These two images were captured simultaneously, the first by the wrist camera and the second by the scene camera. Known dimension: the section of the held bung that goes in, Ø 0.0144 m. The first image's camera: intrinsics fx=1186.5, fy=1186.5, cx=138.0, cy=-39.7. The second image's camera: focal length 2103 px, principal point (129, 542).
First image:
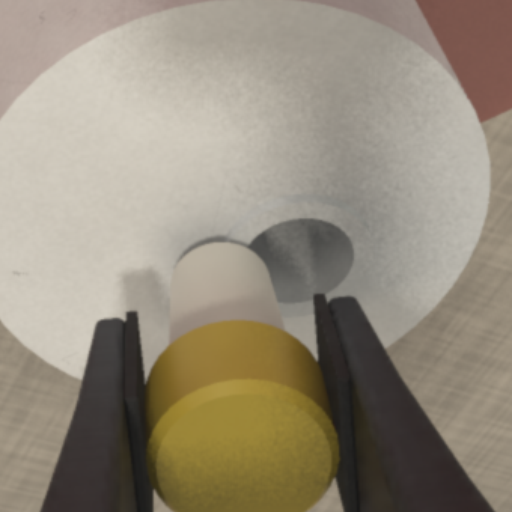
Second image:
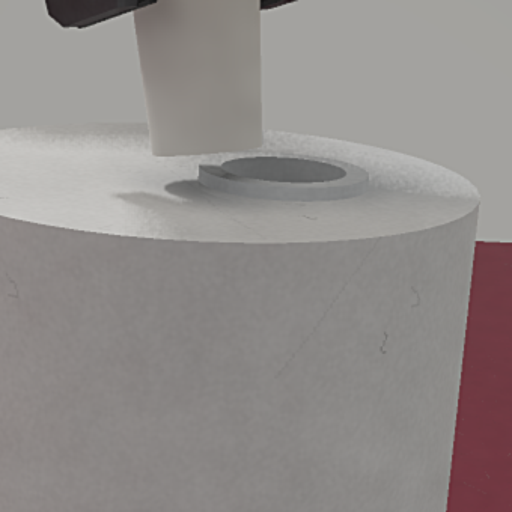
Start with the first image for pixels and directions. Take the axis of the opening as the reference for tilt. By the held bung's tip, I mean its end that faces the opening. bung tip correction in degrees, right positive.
-2
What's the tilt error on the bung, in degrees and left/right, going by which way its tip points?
2° right
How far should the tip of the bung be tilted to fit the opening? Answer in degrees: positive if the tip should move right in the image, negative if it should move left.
-2°
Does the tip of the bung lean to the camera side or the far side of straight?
It leans to the far side, by 10°.
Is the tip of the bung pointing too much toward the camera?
No
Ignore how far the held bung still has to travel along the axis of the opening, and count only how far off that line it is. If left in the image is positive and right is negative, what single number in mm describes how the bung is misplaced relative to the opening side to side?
+10 mm
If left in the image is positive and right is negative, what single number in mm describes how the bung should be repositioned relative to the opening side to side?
-10 mm
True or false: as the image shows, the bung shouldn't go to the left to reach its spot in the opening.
True
